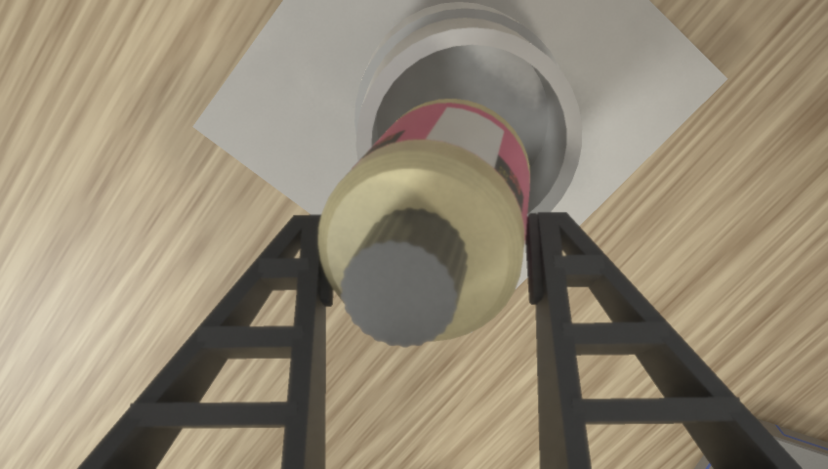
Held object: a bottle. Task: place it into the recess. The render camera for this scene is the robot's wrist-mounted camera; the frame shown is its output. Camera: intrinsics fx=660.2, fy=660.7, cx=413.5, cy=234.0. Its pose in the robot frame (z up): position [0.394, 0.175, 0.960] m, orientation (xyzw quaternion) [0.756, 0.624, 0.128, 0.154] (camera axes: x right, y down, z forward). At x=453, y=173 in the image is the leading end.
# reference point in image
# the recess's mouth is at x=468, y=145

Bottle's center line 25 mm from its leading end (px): x=432, y=217
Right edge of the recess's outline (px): x=565, y=121
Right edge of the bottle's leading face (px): x=518, y=160
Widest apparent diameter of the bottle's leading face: 133 px
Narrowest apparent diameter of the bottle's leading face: 125 px
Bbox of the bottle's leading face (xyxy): [388, 107, 519, 233]
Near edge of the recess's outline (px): x=446, y=48
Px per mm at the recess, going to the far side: 4.7
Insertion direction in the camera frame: [0.00, -0.39, 0.92]
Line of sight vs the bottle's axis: 19°
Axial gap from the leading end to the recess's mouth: 7 mm
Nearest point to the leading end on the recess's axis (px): x=471, y=154
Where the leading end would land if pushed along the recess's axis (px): x=451, y=163
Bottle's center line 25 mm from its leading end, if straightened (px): x=461, y=219
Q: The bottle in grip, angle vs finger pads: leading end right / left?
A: Right
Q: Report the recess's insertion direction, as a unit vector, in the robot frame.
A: [0.00, 0.00, -1.00]
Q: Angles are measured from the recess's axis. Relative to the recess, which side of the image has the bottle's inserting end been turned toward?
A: Right
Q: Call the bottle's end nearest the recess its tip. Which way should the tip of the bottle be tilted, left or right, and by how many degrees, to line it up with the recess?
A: Left, 11 degrees
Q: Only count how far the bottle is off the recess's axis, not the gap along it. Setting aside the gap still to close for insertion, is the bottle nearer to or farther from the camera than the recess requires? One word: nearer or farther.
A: farther
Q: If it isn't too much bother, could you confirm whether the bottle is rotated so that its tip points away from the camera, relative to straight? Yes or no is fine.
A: Yes
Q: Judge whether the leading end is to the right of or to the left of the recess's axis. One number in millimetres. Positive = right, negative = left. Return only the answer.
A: -4
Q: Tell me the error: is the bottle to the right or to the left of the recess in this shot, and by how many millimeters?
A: To the left, 4 millimeters
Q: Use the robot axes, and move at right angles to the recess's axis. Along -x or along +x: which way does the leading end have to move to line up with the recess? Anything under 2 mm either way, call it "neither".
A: -x
